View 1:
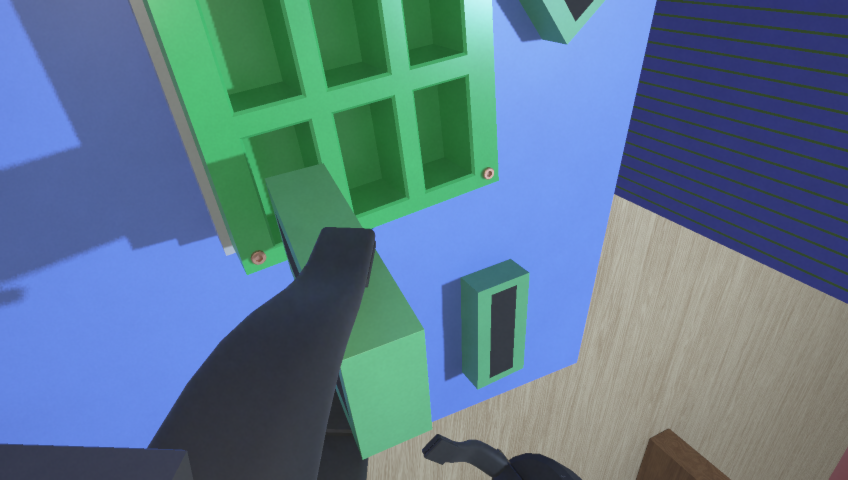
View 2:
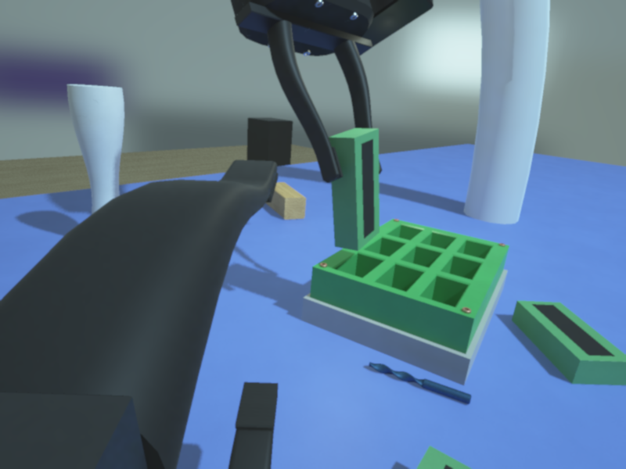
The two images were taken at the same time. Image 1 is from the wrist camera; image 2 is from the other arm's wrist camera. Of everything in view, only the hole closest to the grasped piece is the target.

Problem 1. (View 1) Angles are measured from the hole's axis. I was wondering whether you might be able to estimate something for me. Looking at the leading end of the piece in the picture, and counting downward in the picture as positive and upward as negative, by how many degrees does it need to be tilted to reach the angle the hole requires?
+7°
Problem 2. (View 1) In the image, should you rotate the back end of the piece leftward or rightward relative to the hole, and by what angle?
Rightward, 5°
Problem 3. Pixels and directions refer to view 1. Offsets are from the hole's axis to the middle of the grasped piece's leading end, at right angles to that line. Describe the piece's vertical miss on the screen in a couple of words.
Too far down
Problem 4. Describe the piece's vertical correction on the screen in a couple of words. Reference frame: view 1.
Move it up
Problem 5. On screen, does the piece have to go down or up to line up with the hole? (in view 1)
Up
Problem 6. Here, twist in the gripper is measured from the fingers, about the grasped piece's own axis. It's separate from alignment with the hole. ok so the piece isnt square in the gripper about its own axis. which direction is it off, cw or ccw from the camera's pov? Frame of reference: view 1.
ccw
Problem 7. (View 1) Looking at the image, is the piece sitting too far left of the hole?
Yes
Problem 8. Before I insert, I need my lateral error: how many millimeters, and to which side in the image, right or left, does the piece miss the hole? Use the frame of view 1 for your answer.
1.8 mm, left
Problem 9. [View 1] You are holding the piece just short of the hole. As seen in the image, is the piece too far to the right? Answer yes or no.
No
